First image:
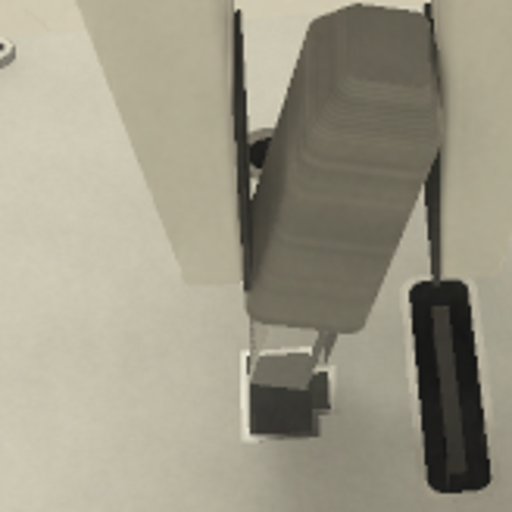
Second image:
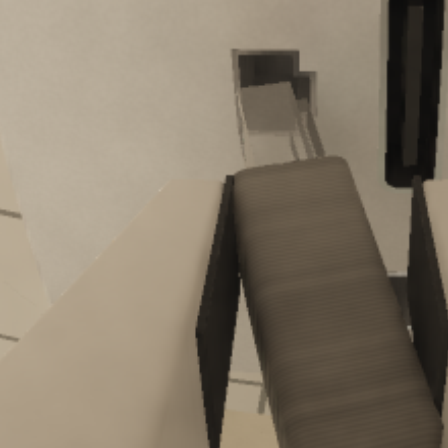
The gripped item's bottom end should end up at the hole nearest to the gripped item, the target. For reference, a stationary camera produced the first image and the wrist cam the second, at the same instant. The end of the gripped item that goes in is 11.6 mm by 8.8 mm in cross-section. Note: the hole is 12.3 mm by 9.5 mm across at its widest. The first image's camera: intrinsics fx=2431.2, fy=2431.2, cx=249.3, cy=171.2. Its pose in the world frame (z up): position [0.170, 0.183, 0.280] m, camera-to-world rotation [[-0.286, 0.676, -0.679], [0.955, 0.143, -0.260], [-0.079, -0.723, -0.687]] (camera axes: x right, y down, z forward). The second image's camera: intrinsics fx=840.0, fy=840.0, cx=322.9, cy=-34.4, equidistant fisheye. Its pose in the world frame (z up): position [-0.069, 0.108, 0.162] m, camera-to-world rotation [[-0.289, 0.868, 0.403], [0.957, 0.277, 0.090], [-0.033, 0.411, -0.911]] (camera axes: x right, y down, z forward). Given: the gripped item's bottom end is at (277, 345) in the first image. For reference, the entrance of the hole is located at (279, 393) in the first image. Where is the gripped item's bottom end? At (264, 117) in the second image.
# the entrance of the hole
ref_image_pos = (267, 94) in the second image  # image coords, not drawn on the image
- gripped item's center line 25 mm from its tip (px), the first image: (323, 219)
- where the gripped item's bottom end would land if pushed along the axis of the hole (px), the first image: (281, 386)
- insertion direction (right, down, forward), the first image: [0.08, 0.72, 0.69]
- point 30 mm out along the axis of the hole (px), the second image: (242, 245)
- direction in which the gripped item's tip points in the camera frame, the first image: [-0.19, 0.59, 0.78]
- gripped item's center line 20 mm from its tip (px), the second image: (297, 238)
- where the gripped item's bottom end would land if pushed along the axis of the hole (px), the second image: (269, 87)
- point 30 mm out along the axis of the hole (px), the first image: (259, 210)

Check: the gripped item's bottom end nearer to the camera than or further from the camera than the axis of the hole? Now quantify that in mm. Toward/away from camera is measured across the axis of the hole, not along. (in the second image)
1.1 mm nearer

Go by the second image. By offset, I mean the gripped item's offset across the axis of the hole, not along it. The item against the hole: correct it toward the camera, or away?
away

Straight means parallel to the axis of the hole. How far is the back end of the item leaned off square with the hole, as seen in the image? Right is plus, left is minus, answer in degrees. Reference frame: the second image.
17°
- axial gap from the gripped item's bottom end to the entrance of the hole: 7.2 mm

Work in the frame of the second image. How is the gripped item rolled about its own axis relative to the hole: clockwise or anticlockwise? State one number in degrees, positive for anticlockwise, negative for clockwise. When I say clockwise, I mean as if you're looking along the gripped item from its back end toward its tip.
-1

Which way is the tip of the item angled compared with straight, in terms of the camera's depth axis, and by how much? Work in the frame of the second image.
Toward the camera, 7°
